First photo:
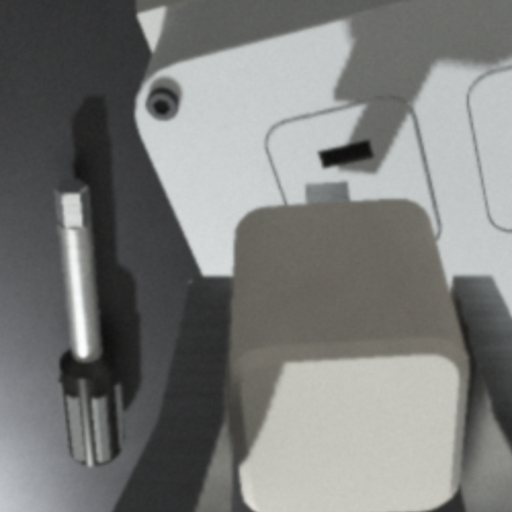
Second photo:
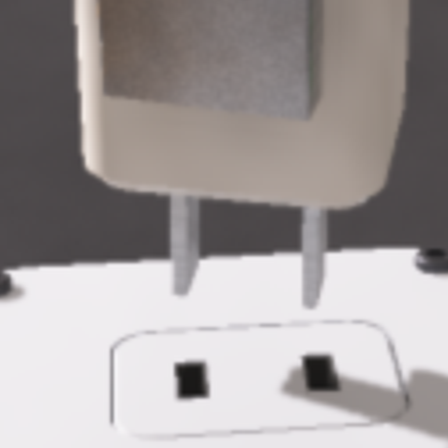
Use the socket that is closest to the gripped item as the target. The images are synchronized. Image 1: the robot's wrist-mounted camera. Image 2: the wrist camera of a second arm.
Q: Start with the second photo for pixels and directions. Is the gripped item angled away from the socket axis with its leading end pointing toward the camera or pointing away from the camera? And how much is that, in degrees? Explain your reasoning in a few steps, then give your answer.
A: If it were straight, the gripped item would be seen about 65° from end-on
It's seen about 60° from end-on
Its back end leans 65 - 60 = 5° toward the camera, so its leading end points away from the camera
=> 5° away
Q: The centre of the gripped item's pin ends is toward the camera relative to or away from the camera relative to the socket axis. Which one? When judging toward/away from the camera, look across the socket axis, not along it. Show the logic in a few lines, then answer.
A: The second photo: leading end at (249, 288), socket at (256, 376)
The first photo: leading end at (327, 222), socket at (355, 189)
Let g be the gap along the axis, d the offset away from the second photo's camera, and s the offset to the right in the second photo
s ≈ -0.3 mm
In the second photo it looks 8.7 mm out along the axis: 0.89 g + 0.46 d = 8.7
In the first photo it looks -4.2 mm across the axis (right is positive): -0.98 d - 0.2 s = -4.2
Solving: g = 7.5 mm, d = 4.3 mm
=> away
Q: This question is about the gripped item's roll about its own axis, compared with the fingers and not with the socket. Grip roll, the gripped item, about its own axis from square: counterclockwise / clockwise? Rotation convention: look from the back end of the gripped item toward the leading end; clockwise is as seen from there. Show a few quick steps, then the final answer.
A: Across its leading end, its midline runs from (178, 281) to (321, 295)
Square in the fingers, that would run from (179, 279) to (320, 297)
So it's rolled about 4° counterclockwise
=> counterclockwise
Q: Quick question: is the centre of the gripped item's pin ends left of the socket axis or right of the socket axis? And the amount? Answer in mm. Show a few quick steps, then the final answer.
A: Leading end at (249, 288), socket at (256, 376)
Gap along the axis ≈ 7.5 mm
Pushed straight in, it lands at (252, 356)
Its miss has a component of 2.7 px left
Scale that way ≈ 10.04 px/mm
Offset = 2.7 / 10.04 = 0.3 mm
=> 0.3 mm left
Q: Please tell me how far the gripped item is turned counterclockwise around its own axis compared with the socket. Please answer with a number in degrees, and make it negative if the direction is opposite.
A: -13
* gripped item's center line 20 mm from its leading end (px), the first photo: (335, 301)
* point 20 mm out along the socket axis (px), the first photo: (355, 267)
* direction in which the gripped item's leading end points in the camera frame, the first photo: [-0.02, -0.63, 0.78]
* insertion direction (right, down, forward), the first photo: [0.06, -0.68, 0.73]
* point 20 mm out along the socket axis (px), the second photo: (248, 185)
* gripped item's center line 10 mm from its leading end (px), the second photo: (249, 197)
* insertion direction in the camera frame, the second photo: [0.00, 0.85, 0.52]
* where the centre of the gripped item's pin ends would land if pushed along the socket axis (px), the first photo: (328, 195)
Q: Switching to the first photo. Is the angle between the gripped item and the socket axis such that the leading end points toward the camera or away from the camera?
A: away
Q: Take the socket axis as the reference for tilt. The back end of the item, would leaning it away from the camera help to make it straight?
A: Yes
